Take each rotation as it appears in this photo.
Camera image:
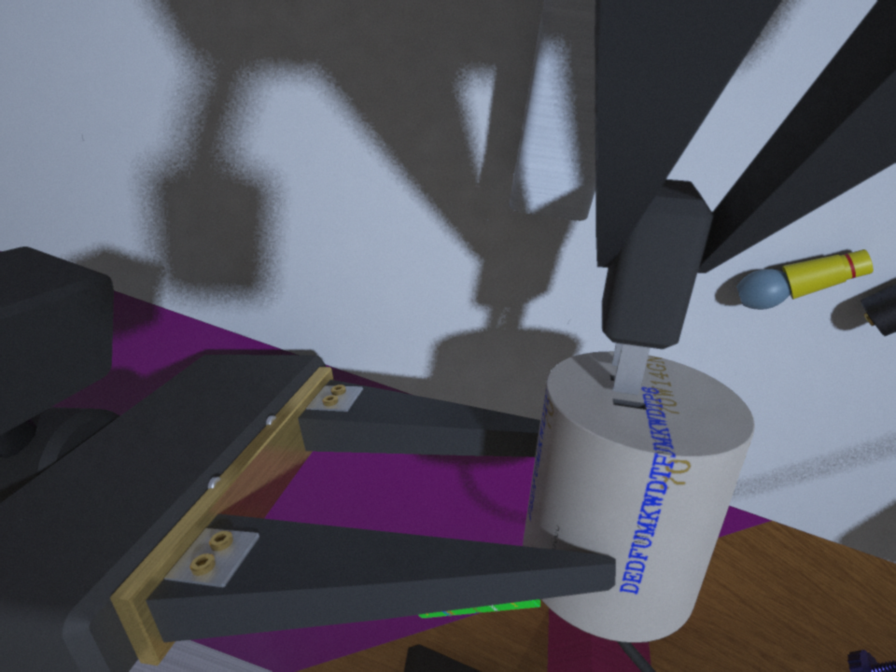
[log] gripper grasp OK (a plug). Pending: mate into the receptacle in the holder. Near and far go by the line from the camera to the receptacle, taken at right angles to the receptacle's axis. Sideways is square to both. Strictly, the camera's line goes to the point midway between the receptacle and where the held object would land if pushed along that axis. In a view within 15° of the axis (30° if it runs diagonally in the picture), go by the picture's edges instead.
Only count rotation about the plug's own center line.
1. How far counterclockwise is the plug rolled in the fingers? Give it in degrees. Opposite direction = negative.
-11
